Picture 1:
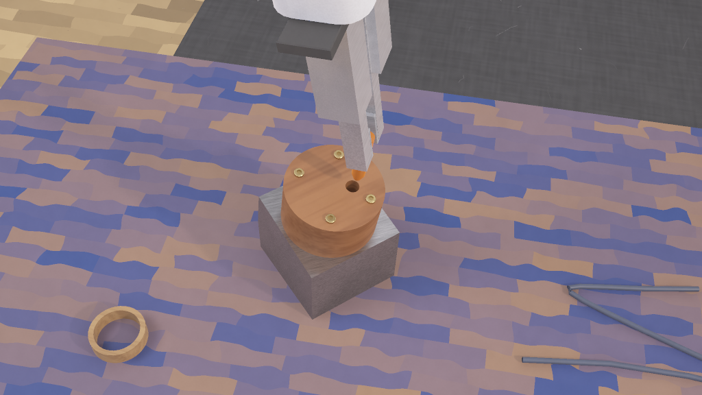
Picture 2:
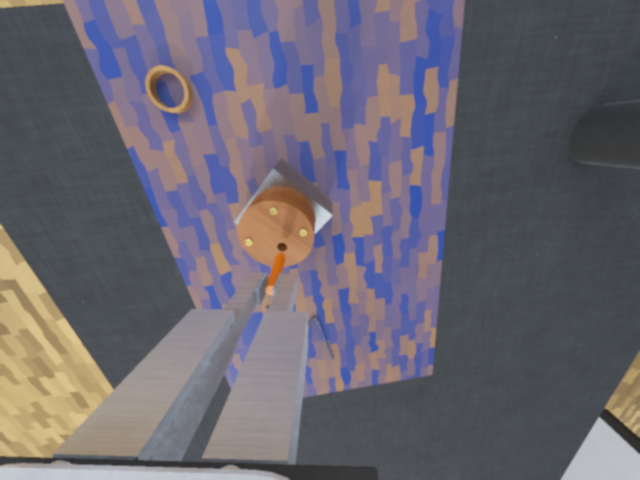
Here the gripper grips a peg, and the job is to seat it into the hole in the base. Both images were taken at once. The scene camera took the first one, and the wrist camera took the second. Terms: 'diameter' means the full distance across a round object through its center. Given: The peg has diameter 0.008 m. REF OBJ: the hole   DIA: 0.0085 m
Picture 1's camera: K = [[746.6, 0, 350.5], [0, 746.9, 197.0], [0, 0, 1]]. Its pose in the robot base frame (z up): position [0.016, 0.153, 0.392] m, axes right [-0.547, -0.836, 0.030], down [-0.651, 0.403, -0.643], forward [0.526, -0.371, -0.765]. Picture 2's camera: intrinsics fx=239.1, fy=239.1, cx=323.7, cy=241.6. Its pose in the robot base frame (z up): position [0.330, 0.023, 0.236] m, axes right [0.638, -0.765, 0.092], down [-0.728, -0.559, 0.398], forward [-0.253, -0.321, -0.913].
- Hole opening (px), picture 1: [352, 186]
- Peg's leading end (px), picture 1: [357, 177]
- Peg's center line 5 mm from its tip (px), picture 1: [358, 172]
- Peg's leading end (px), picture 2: [281, 254]
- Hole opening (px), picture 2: [282, 247]
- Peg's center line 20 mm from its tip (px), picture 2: [276, 270]
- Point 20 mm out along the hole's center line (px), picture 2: [277, 261]
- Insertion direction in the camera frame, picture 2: [0.02, -0.52, 0.86]
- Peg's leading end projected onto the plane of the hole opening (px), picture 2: [283, 248]
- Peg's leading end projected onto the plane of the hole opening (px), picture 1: [355, 185]
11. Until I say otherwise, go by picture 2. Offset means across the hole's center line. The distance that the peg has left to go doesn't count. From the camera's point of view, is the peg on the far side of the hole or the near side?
The far side
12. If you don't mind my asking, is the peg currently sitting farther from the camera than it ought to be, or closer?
farther
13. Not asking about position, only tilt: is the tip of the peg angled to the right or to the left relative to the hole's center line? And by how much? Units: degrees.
0.3° left
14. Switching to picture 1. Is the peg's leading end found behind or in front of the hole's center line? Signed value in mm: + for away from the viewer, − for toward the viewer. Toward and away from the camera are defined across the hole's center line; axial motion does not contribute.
1
